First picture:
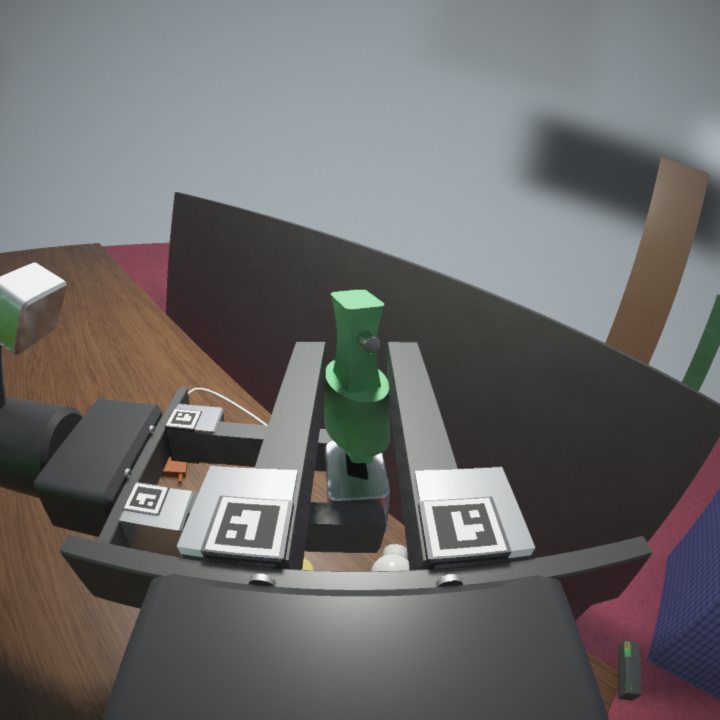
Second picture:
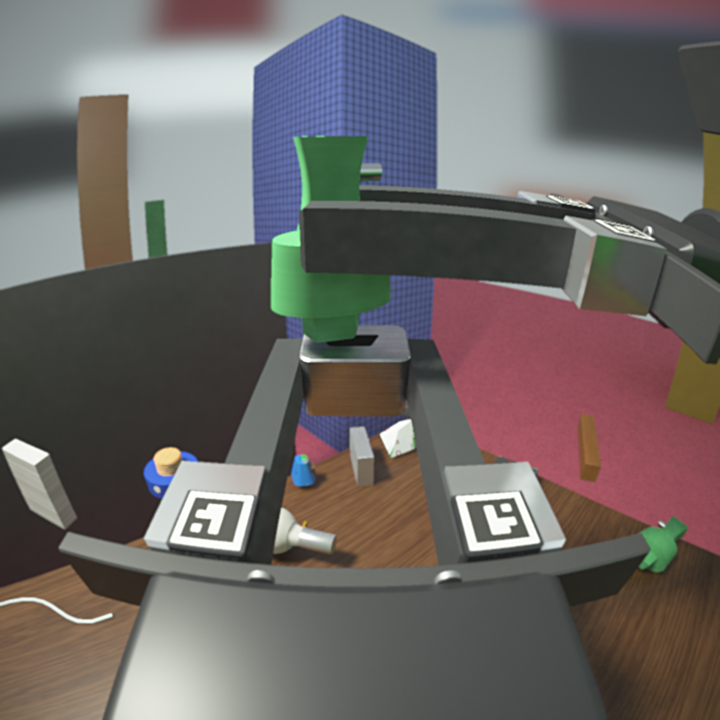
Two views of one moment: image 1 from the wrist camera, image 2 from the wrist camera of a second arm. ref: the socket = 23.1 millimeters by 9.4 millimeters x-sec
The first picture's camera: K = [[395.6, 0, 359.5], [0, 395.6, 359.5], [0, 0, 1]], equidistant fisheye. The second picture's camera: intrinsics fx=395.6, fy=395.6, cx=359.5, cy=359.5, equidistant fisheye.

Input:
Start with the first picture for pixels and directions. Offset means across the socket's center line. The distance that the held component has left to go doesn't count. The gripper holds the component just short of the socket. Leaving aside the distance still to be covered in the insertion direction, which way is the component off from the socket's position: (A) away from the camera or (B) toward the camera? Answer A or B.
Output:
A
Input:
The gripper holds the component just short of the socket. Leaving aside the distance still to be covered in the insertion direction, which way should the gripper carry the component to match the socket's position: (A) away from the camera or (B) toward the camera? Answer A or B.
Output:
B
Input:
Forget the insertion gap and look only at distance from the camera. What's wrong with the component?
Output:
Too far from the camera.
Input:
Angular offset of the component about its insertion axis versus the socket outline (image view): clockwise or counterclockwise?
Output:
counterclockwise
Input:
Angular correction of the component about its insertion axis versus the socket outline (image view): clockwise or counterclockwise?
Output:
clockwise
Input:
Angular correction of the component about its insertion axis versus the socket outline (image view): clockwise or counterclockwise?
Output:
clockwise
